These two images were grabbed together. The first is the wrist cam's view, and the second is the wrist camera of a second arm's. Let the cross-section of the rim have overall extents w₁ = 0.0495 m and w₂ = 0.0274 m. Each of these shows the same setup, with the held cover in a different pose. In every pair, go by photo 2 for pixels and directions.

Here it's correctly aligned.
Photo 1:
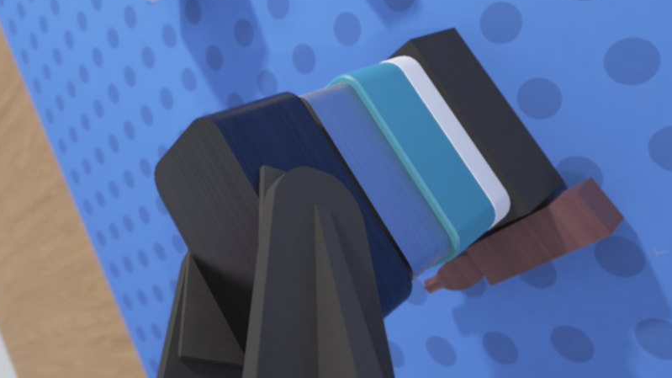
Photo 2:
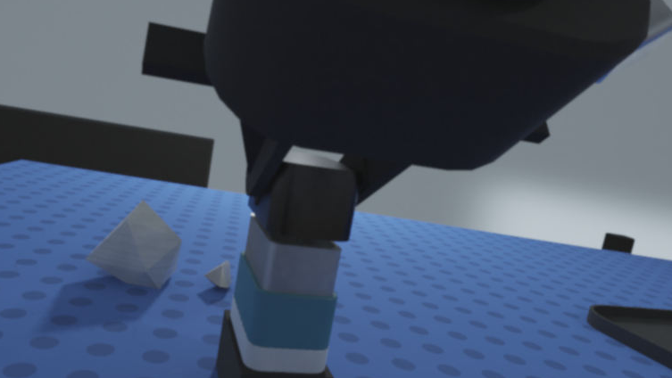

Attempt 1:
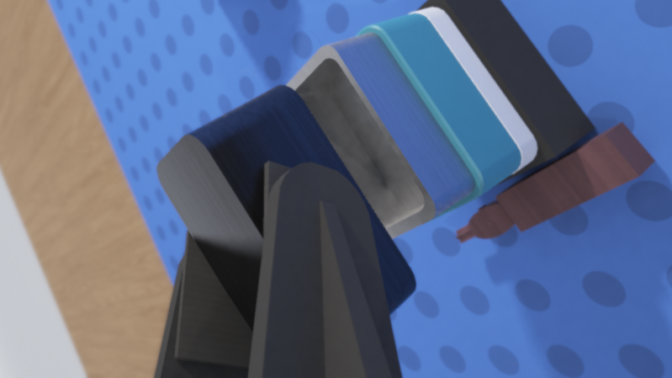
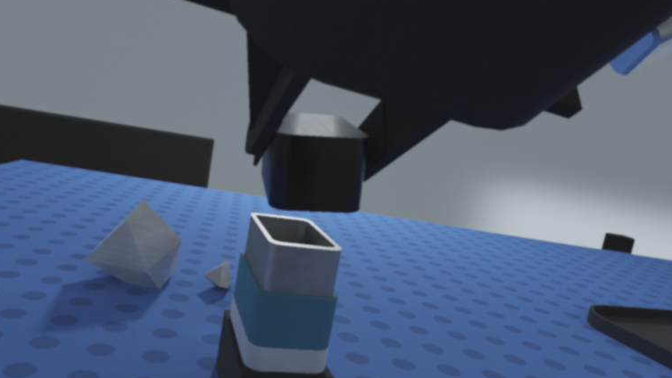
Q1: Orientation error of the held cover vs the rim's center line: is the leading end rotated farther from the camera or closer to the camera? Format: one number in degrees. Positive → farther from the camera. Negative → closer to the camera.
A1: 8
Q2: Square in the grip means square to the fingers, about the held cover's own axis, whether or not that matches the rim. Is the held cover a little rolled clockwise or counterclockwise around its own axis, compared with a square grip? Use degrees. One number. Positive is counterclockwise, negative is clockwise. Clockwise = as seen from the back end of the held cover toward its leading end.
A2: -5
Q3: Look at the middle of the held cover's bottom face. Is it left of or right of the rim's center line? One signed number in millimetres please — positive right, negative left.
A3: 2.4
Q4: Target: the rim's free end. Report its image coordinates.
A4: [292, 229]
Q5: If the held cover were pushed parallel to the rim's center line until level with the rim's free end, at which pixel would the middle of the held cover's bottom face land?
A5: [297, 234]
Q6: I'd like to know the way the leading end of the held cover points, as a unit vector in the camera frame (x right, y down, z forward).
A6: [-0.07, 0.96, 0.28]
